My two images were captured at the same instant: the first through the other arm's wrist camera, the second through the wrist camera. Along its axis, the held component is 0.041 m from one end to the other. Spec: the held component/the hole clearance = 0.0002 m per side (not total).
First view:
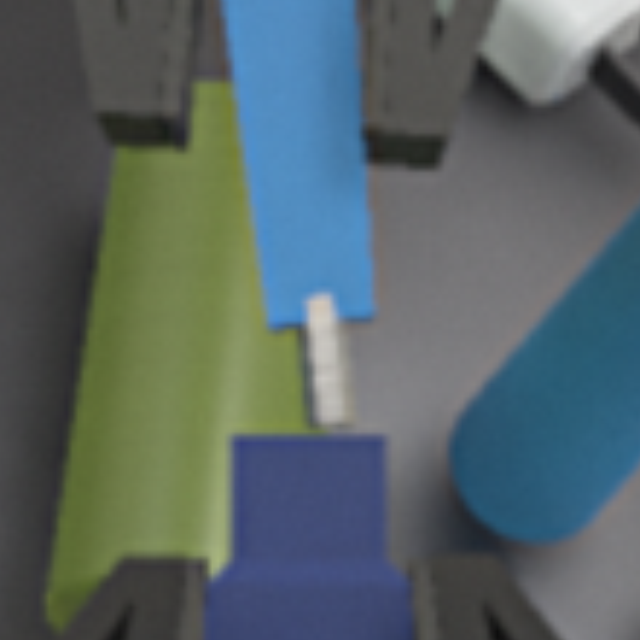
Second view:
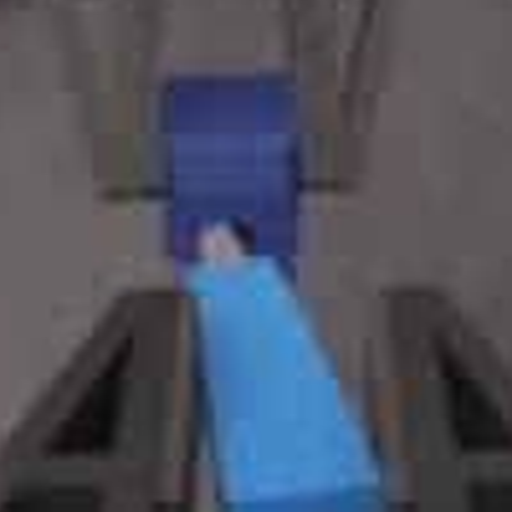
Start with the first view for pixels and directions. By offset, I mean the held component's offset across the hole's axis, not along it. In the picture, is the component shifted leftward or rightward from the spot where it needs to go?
It's shifted rightward.
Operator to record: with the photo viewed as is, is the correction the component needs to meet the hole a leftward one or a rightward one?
Leftward
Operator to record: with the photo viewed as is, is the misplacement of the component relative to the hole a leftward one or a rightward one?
Rightward
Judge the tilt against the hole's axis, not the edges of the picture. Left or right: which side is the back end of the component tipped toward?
Left
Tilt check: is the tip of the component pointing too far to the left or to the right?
right
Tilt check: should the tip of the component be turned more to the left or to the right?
left
